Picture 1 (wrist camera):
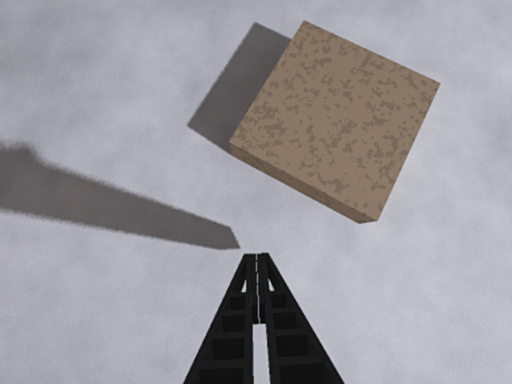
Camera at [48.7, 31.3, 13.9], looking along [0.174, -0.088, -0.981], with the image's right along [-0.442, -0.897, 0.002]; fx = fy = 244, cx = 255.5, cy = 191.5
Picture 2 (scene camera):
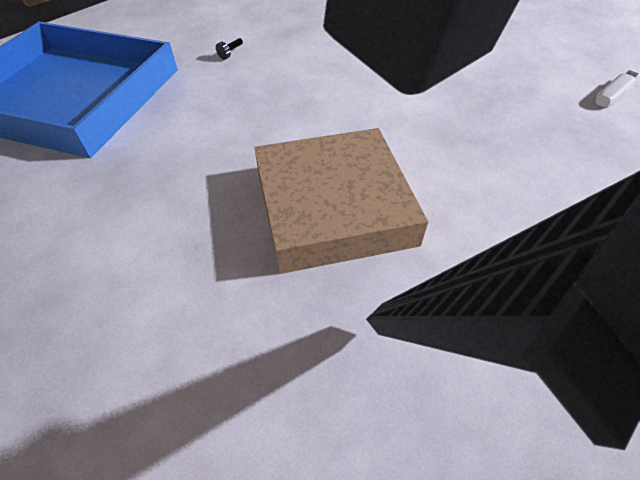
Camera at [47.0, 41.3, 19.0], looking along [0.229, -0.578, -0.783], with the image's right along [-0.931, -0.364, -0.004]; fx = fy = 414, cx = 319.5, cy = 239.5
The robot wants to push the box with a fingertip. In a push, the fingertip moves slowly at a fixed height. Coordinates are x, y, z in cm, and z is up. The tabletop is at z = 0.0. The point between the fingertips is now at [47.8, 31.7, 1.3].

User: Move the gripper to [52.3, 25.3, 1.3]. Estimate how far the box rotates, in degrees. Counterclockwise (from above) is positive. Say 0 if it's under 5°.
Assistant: 0

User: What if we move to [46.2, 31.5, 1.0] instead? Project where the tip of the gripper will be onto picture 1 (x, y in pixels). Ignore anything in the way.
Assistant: [273, 289]

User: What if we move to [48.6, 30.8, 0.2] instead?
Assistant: [264, 238]

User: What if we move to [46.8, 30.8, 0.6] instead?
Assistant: [280, 270]
